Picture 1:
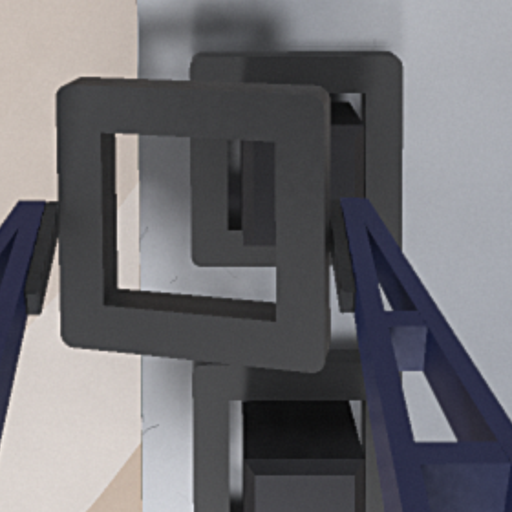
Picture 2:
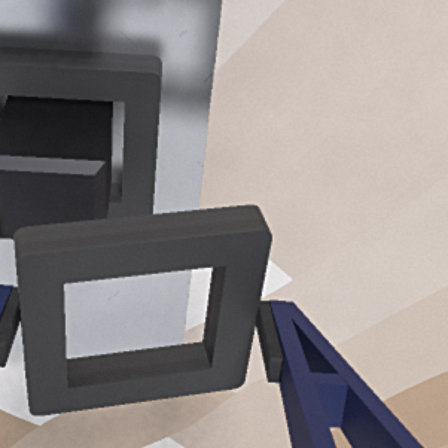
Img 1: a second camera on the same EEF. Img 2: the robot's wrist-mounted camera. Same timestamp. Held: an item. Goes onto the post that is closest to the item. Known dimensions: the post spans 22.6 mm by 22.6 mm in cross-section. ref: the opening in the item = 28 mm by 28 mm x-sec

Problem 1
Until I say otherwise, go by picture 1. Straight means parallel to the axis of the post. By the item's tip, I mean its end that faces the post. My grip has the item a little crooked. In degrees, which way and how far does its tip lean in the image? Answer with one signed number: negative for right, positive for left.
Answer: -13.4°

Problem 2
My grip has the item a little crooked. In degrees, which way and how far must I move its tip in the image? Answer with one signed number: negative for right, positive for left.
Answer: 13.4°

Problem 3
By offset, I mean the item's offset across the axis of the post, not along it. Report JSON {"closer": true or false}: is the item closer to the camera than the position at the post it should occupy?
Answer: {"closer": true}

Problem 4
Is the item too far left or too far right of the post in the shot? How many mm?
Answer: Left, 18.5 mm

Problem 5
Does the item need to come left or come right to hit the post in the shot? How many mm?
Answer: Right, 18.5 mm
